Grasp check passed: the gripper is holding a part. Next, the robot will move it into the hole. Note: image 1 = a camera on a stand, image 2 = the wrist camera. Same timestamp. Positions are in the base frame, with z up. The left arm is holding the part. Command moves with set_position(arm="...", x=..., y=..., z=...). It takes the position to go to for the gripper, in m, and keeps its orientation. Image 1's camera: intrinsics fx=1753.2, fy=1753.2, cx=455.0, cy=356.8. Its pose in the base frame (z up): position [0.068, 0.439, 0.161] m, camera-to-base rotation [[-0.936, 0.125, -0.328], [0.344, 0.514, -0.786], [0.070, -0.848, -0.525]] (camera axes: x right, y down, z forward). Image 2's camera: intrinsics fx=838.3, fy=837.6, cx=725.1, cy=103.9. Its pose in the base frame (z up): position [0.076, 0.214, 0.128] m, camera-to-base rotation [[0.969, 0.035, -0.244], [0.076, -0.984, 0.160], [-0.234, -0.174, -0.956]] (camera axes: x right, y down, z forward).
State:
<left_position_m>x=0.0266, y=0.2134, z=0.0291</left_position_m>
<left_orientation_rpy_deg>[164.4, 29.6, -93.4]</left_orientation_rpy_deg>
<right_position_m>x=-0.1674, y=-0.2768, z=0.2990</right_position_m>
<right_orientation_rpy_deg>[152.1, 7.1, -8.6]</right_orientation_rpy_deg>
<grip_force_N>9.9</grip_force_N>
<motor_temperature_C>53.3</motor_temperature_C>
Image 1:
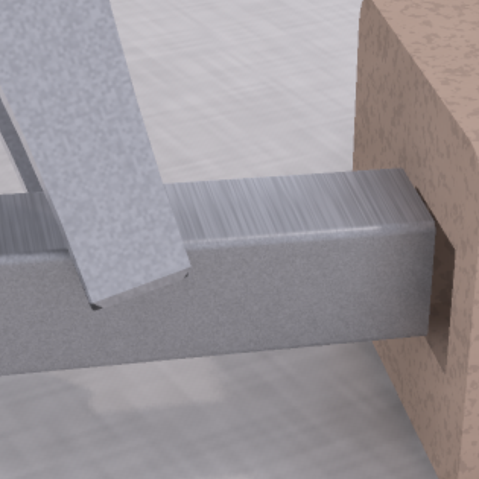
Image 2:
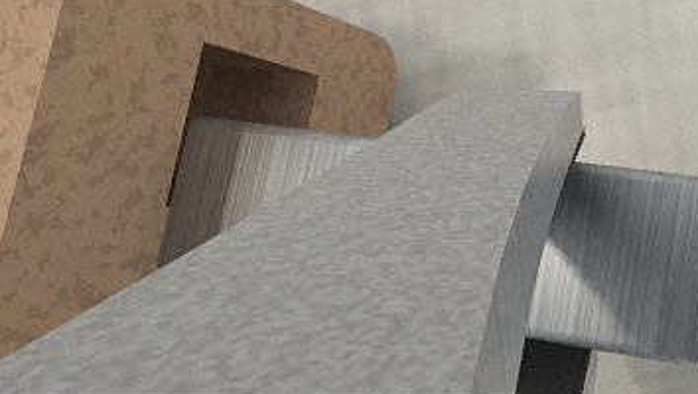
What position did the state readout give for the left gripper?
x=0.0266, y=0.2134, z=0.0291
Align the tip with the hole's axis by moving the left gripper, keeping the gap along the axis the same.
set_position(arm="left", x=0.0271, y=0.2223, z=0.0290)
